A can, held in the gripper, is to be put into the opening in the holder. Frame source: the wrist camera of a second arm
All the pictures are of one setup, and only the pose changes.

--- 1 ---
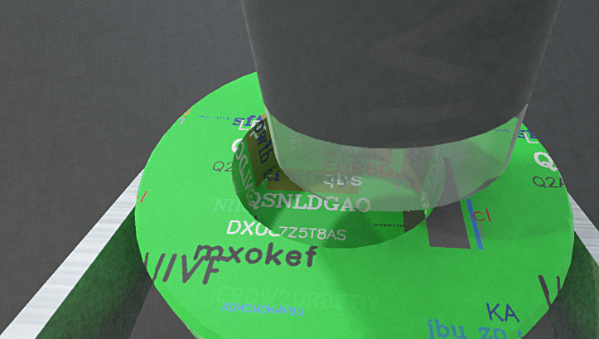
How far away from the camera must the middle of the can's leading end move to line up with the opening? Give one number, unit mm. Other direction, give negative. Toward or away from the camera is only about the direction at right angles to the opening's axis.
1

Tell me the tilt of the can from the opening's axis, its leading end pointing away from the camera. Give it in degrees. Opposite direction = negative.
-7
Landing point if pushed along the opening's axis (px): (382, 166)
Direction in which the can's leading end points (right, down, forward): [0.08, 0.74, 0.66]

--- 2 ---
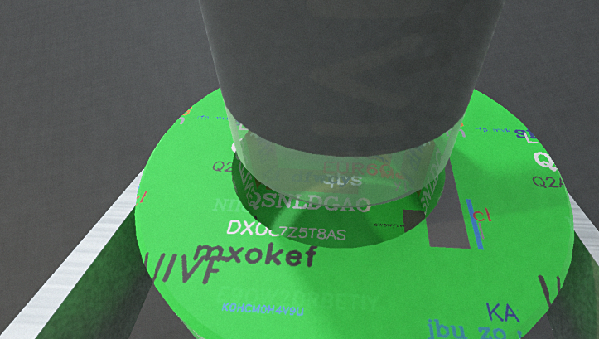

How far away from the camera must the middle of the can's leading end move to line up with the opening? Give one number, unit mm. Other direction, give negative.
-3

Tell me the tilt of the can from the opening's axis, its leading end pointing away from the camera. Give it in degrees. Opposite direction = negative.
-1
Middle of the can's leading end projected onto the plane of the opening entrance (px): (341, 151)
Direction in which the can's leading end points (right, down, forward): [-0.01, 0.66, 0.75]

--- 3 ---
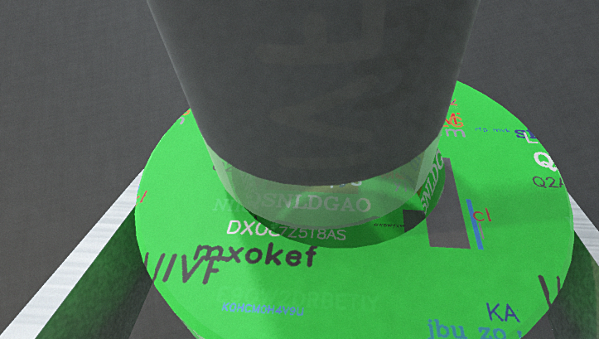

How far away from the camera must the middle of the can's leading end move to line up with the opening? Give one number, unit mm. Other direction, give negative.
0

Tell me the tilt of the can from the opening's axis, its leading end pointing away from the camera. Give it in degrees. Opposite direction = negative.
2
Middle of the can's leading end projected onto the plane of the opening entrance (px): (324, 158)
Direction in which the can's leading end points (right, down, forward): [0.03, 0.62, 0.78]

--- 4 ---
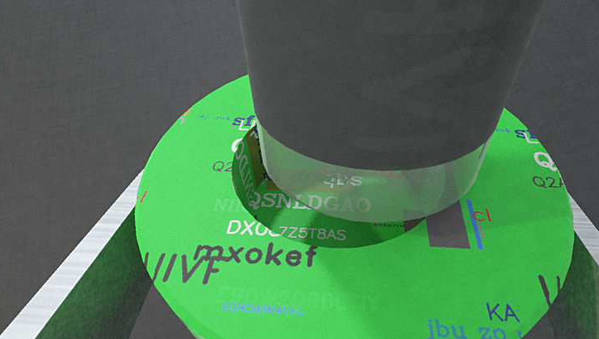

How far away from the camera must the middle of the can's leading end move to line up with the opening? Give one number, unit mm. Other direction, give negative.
-1

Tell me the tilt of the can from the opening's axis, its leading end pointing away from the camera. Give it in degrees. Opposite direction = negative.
-5
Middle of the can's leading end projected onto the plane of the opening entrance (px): (366, 158)
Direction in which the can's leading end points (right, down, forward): [0.00, 0.71, 0.70]
